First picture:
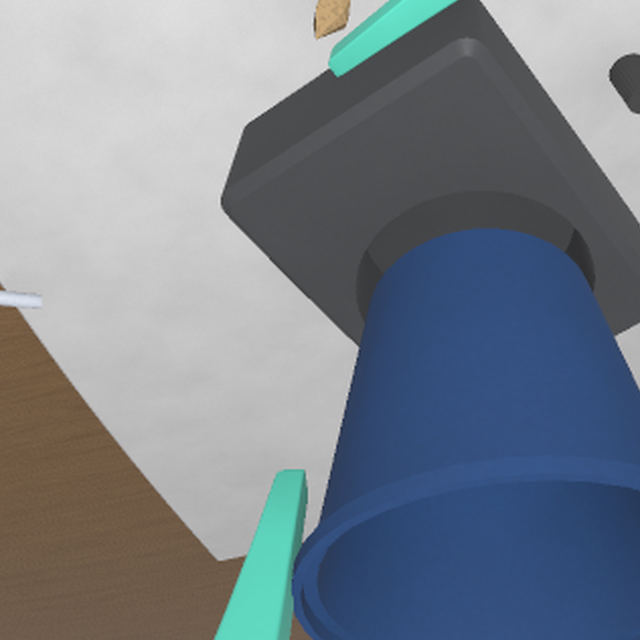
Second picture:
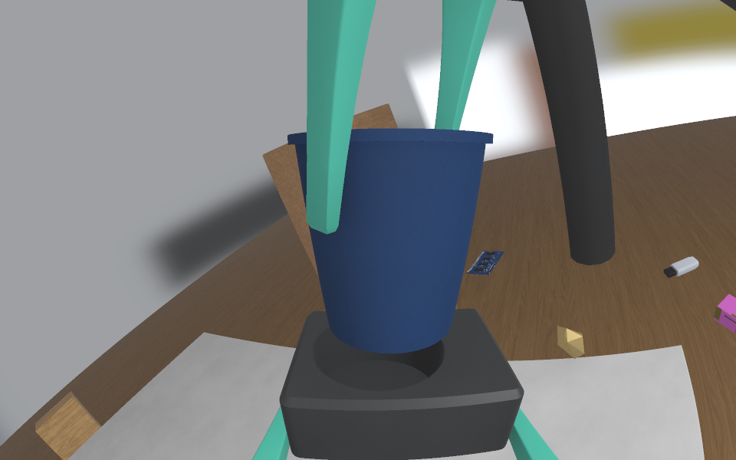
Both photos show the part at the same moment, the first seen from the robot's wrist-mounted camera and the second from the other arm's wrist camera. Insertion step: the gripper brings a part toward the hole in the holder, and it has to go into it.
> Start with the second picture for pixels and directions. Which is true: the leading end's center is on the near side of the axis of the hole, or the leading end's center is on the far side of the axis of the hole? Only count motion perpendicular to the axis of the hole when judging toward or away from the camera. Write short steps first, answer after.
The second picture: leading end at (390, 318), hole at (378, 347)
The first picture: leading end at (480, 319), hole at (476, 291)
Let g be the gap along the axis, d the offset away from the second picture's camera, and s the offset to the right in the second picture
s ≈ 2.9 mm
In the second picture it looks 7.4 mm out along the axis: 0.82 g + 0.57 d - 0.01 s = 7.4
In the first picture it looks 0.3 mm across the axis (right is positive): -0.89 d - 0.45 s = 0.3
Solving: g = 10.3 mm, d = -1.8 mm
Answer: Near side
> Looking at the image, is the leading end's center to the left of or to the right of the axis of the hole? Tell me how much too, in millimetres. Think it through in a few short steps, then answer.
Leading end at (390, 318), hole at (378, 347)
Gap along the axis ≈ 10.3 mm
Pushed straight in, it lands at (389, 350)
Its miss has a component of 10.9 px right
Scale that way ≈ 3.73 px/mm
Offset = 10.9 / 3.73 = 2.9 mm
Answer: Right, 2.9 mm
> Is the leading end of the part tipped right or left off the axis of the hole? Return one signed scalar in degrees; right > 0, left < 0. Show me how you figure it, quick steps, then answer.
Leading end at (390, 318)
30 mm back along its center line: (390, 199)
If it were straight, that would be at (391, 199)
The difference has a component of 1.0 px left
At about 4.46 px/mm, that's 1.0 / 4.46 = 0.2 mm
Its rear end leans asin(0.2 / 30) = 0° that way
Answer: 0
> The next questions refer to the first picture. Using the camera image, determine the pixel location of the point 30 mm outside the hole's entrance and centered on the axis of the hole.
(491, 443)
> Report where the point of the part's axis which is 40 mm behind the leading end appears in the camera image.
(508, 564)
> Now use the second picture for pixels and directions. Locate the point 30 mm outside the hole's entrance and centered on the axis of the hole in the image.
(378, 241)
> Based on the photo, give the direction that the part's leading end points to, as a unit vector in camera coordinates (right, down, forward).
[0.02, 0.97, 0.26]
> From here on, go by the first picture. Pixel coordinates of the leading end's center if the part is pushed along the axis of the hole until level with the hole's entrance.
(476, 273)
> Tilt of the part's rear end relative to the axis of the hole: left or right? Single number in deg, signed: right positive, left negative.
0
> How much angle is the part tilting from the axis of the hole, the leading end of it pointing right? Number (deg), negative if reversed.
0
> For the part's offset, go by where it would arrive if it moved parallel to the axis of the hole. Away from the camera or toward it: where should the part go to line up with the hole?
Away from it
